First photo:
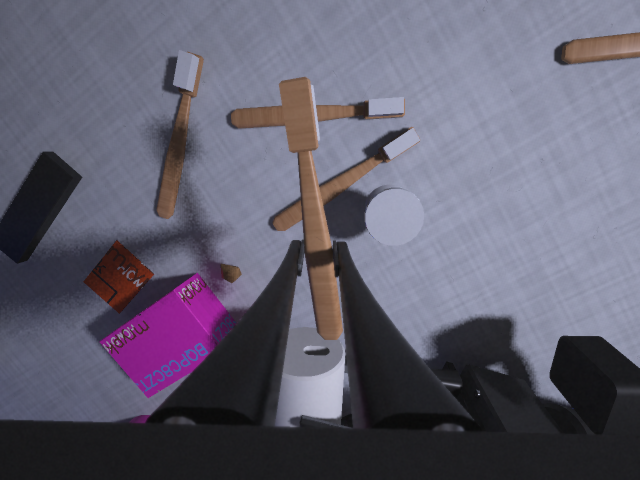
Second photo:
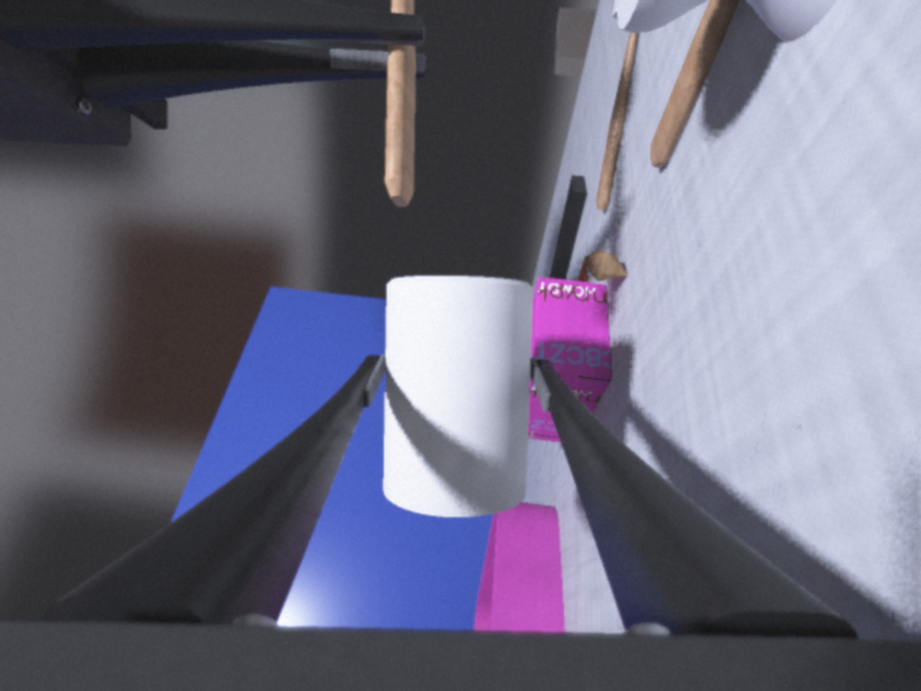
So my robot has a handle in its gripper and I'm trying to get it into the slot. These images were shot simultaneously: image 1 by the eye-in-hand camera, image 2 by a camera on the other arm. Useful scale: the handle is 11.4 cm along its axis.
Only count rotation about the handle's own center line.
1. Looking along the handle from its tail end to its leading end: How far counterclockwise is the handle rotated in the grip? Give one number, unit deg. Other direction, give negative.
-12
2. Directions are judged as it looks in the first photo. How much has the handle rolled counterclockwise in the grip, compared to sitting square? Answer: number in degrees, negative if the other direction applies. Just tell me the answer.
-12
